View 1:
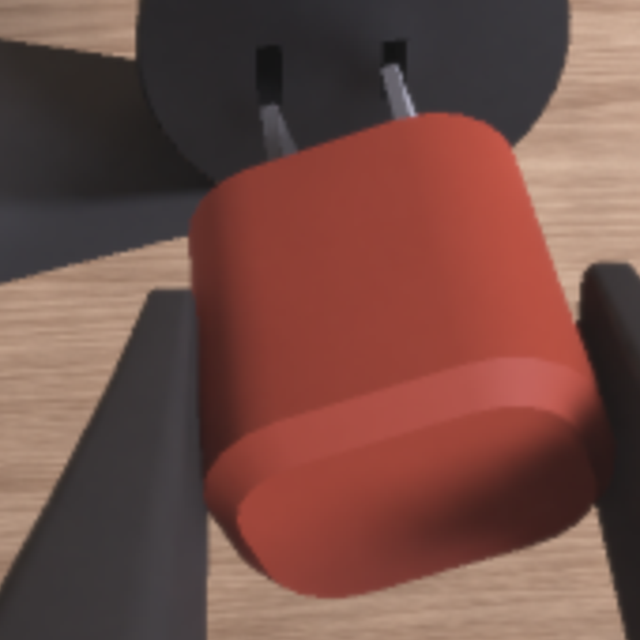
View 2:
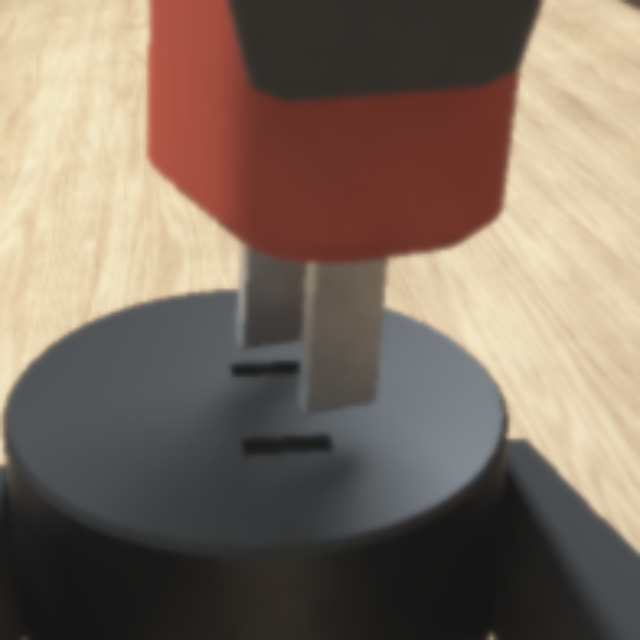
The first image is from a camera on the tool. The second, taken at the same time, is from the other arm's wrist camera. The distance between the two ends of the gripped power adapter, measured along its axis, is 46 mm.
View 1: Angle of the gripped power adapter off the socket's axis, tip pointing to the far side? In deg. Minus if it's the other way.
-3.6

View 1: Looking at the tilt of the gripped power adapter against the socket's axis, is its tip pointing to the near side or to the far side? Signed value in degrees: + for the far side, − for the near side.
-3.6

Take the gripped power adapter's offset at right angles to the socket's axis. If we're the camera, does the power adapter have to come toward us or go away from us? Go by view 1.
toward us

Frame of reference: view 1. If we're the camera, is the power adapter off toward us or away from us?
away from us

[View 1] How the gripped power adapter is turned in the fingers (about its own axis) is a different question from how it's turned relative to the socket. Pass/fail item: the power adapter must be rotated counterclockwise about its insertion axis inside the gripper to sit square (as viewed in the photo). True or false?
False

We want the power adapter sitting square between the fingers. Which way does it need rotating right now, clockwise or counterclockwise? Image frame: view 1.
It needs rotating clockwise, by 16.8°.

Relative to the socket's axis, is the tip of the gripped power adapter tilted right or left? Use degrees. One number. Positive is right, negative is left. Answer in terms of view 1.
-2.4

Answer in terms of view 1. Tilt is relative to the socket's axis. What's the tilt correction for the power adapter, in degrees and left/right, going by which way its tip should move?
2.4° right

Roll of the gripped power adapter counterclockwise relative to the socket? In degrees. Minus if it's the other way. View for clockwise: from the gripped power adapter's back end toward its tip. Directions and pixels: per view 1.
18.6

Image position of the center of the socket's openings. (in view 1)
(331,73)

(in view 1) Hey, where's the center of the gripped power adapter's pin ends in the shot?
(337,105)

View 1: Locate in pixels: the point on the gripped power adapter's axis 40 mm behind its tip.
(405,438)

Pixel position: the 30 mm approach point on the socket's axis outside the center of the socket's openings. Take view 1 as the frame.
(360,282)

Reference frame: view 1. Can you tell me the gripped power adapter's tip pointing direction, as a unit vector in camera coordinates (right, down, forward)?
[-0.11, -0.60, 0.79]

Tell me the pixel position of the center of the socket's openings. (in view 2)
(278,404)

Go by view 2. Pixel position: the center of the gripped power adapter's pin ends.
(302,373)

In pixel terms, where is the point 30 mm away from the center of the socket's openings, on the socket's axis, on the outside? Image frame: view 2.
(277,67)

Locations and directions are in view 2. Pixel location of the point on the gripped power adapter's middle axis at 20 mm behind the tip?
(316,150)

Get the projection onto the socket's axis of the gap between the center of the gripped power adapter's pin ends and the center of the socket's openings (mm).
3 mm

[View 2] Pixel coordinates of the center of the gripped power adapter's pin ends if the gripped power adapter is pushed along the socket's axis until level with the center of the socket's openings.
(302,401)

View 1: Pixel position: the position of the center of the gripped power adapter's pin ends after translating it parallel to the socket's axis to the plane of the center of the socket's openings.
(334,89)
